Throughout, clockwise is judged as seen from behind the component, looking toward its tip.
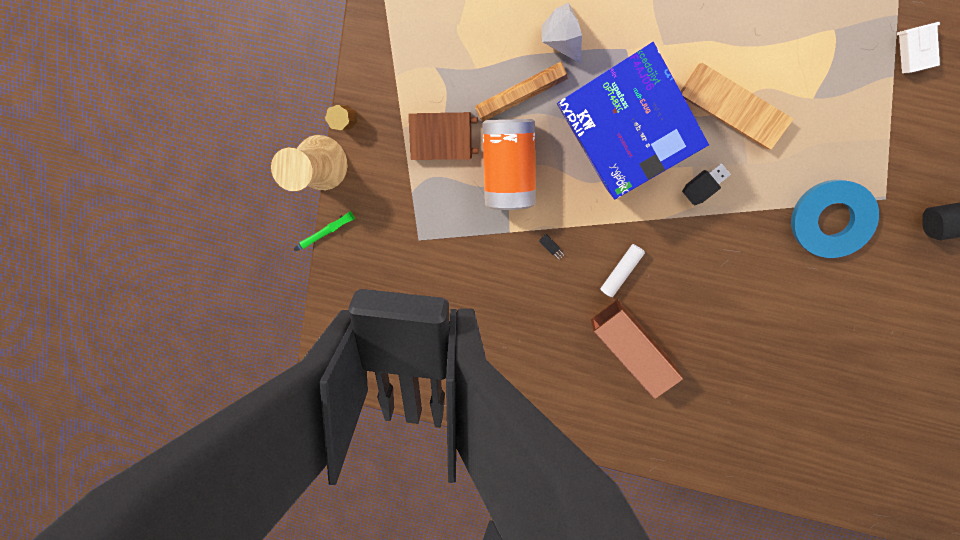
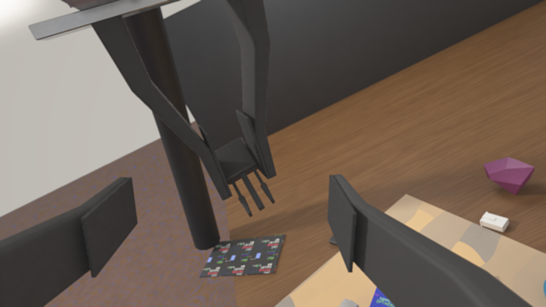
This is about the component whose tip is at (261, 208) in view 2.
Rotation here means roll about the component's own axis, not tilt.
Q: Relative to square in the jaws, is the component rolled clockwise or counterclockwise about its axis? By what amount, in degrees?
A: Clockwise, 9.2°
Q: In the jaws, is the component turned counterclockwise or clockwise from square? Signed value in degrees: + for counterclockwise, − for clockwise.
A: -9.2
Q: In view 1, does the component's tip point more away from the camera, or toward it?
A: Away
